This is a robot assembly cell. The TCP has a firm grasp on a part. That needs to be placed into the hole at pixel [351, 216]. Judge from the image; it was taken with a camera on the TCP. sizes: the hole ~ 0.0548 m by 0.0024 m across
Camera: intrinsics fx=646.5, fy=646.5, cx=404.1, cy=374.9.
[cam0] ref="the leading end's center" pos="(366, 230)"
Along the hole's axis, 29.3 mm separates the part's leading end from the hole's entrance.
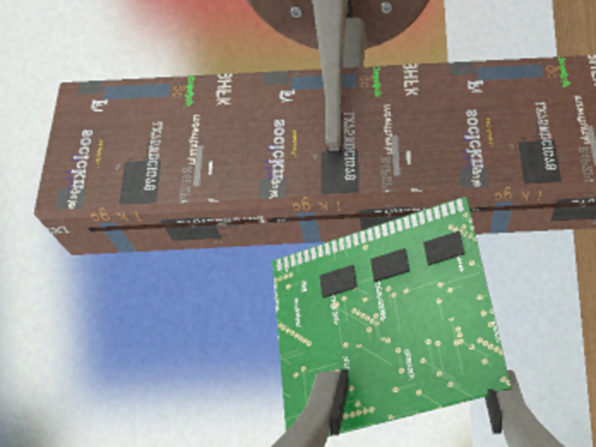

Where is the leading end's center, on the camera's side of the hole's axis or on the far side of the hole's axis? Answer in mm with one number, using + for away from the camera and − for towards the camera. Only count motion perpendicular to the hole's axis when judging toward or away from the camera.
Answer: -34.0

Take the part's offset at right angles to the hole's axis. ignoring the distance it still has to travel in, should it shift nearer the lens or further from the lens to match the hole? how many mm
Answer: further from the lens, 34.0 mm

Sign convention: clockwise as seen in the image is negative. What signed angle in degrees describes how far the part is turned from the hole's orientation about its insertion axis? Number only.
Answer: 17

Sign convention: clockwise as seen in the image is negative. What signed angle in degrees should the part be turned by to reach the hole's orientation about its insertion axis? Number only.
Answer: -17
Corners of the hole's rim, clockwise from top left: (266, 218), (436, 209), (436, 214), (268, 222)

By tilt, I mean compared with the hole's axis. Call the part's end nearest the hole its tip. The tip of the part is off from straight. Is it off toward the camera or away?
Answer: away
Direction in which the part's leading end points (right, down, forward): [-0.15, -0.90, 0.40]

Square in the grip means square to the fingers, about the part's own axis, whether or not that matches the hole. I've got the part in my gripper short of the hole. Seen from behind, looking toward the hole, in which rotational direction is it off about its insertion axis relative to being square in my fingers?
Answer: Counter-clockwise

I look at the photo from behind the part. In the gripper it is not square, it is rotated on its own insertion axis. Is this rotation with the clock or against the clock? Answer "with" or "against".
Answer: against
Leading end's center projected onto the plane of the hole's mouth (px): (363, 141)

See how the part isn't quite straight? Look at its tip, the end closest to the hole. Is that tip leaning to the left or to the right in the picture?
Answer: Left

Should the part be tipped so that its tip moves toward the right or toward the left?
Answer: Its tip should move toward the right.
